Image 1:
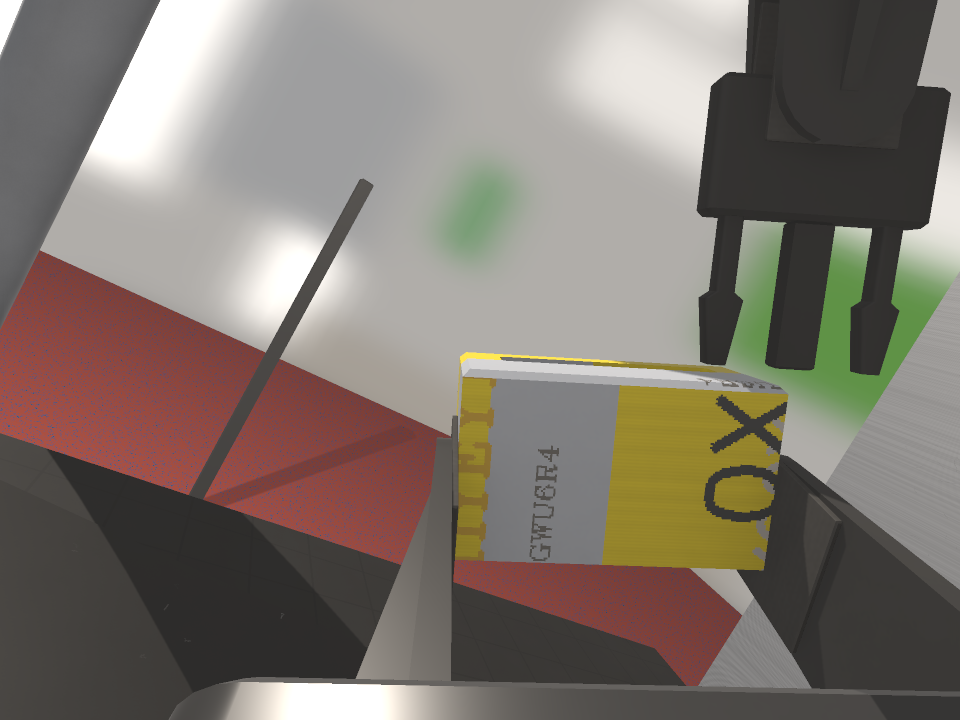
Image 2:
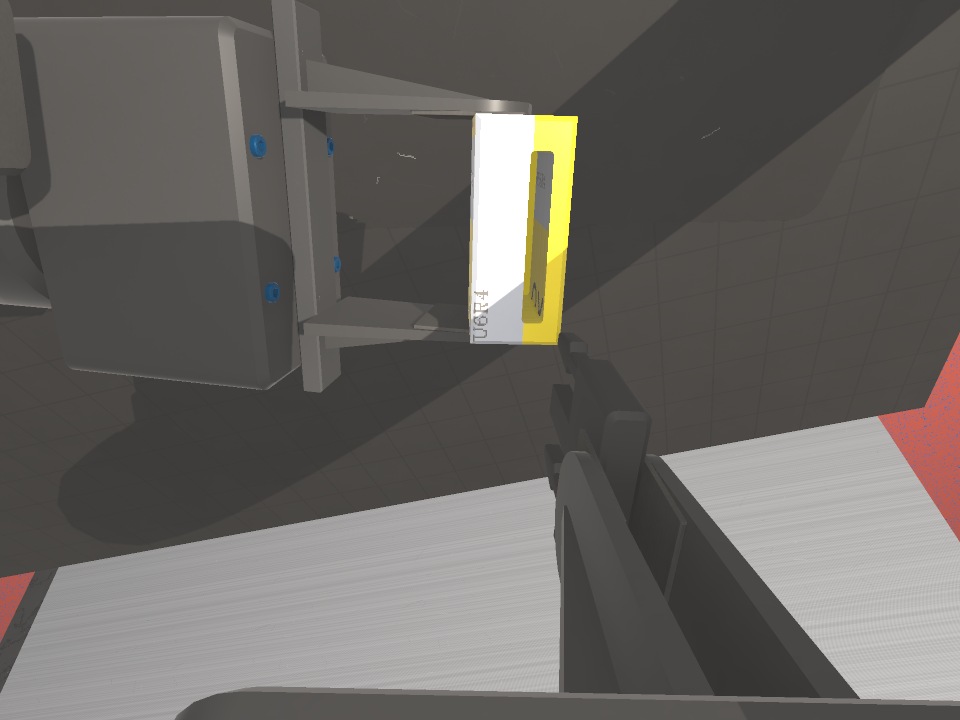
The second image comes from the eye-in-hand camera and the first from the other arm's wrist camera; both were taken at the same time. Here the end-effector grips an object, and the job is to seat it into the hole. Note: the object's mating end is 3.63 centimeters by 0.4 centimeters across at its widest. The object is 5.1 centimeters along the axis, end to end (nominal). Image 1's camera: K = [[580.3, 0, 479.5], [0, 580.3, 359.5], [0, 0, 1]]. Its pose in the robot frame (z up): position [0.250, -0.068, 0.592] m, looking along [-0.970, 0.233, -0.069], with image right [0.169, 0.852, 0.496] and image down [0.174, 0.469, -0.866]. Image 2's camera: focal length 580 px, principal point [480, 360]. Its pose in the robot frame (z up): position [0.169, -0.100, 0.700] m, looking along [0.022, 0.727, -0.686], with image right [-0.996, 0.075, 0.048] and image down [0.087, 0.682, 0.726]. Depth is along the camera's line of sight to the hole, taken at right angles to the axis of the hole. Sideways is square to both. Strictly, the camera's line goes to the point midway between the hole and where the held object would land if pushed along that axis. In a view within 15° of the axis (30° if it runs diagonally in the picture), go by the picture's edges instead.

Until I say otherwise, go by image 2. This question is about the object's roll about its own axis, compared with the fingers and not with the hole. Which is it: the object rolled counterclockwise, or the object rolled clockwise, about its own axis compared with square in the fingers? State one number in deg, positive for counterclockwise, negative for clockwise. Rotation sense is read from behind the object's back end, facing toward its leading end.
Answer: 0
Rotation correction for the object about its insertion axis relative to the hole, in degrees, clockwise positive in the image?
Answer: -3
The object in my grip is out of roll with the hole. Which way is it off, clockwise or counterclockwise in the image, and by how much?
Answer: Clockwise, by 3°.
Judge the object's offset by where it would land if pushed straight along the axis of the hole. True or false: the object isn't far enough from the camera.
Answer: False
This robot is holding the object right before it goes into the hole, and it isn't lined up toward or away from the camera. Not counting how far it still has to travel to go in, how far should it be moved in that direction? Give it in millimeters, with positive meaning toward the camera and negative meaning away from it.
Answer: +35.8 mm
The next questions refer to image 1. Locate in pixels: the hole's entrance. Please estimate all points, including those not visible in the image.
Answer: [607, 364]
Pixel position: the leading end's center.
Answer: [788, 368]
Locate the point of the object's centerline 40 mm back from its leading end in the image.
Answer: [820, 148]
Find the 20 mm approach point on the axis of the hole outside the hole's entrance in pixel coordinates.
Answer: [619, 246]
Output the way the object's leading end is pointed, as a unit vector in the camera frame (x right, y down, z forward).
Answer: [-0.07, 0.99, 0.14]
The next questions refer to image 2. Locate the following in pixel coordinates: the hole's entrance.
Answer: [537, 241]
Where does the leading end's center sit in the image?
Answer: [559, 397]
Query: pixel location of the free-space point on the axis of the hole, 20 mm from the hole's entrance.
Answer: [551, 258]
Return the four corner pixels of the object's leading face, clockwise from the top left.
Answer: [559, 332], [576, 333], [559, 457], [543, 456]
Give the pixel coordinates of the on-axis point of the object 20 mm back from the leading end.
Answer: [574, 436]
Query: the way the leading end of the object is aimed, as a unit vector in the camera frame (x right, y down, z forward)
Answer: [-0.03, -0.35, 0.94]
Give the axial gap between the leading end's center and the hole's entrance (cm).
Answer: 0.02 cm
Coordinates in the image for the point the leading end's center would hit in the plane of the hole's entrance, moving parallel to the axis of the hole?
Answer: [559, 397]
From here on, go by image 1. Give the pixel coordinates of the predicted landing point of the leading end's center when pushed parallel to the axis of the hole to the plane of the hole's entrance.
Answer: [788, 369]
